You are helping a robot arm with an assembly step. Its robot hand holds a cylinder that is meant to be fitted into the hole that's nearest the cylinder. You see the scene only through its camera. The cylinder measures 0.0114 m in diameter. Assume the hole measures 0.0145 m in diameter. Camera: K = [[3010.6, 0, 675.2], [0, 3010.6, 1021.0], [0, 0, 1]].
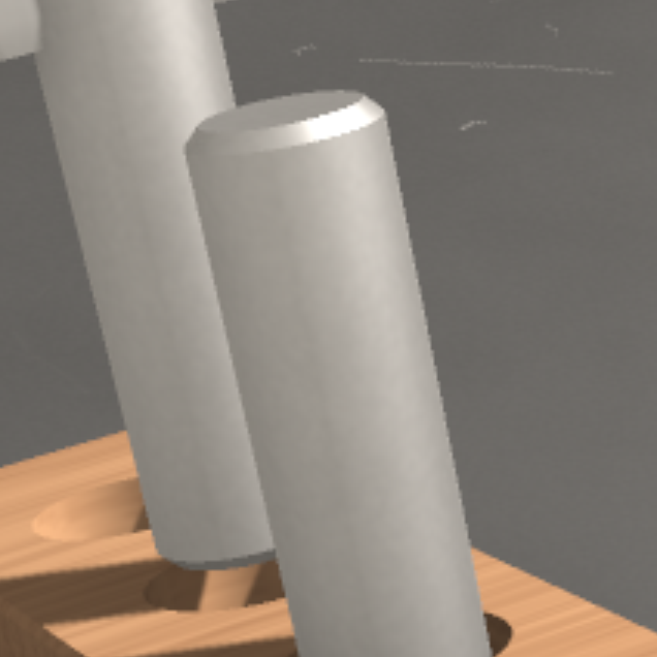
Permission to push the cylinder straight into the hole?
Yes. It's lined up and straight, so push it straight in.
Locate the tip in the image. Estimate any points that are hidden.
(243,545)
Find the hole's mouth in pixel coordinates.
(250,572)
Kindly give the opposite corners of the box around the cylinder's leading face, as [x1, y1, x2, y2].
[174, 521, 313, 570]
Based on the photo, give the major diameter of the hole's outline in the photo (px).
217
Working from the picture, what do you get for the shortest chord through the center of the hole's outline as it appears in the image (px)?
64
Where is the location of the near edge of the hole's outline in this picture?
(257,604)
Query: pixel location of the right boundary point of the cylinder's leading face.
(312,530)
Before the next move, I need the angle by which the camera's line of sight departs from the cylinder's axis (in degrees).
73
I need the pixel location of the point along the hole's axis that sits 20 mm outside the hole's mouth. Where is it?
(181,276)
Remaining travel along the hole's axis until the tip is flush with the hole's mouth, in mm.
2 mm
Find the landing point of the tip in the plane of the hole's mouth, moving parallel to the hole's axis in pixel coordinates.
(250,572)
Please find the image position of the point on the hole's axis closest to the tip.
(243,545)
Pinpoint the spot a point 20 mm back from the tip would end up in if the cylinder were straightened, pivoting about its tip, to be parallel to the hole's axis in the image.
(174,247)
